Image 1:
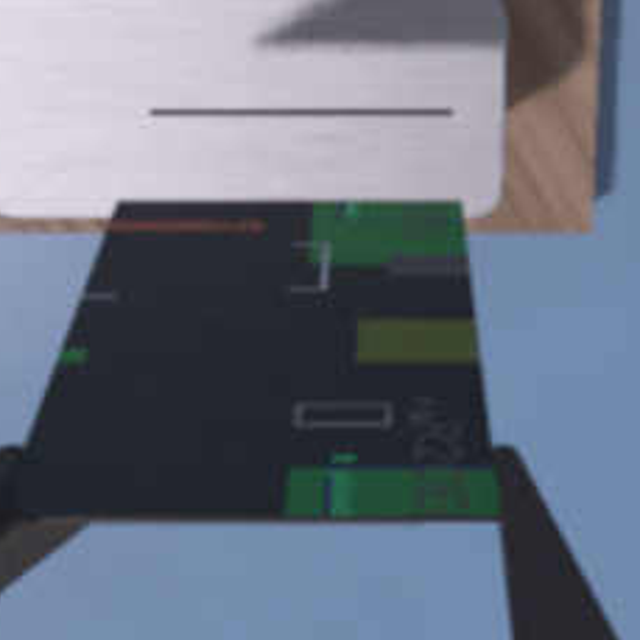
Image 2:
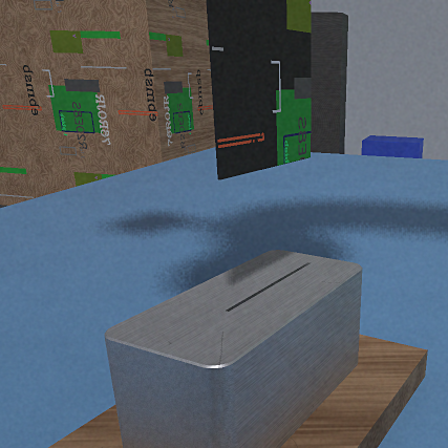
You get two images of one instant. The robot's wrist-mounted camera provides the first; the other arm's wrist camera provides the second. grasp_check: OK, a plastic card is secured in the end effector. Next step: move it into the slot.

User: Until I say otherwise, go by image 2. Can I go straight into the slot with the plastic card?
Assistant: Yes. It's lined up and straight, so push it straight in.
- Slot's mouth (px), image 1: (301, 112)
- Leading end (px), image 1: (289, 202)
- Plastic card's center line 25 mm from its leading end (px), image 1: (280, 271)
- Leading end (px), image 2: (270, 167)
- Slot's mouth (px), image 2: (273, 284)
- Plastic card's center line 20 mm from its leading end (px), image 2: (268, 101)
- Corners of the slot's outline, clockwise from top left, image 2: (226, 309), (306, 263), (310, 263), (230, 310)
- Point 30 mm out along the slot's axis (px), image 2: (271, 200)
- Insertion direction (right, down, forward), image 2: [-0.03, 0.91, 0.41]
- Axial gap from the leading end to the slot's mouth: 41 mm
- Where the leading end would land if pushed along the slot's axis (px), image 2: (272, 284)
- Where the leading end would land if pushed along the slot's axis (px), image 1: (301, 111)
